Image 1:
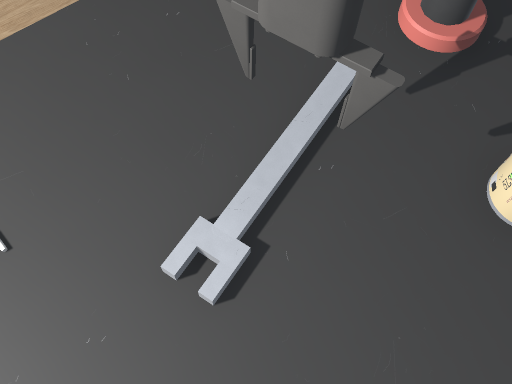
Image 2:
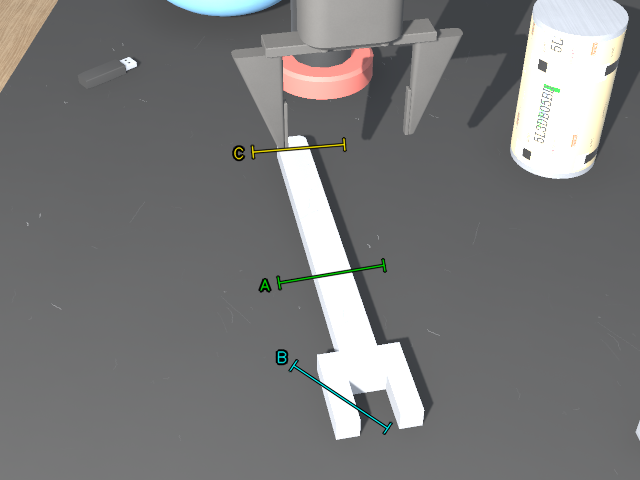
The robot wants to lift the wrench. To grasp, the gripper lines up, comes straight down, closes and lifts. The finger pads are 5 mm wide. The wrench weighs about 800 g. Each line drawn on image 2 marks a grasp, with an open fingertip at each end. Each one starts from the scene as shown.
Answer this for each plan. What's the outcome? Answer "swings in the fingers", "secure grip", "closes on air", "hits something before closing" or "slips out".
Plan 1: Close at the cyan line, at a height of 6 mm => swings in the fingers
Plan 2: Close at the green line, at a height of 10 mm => secure grip
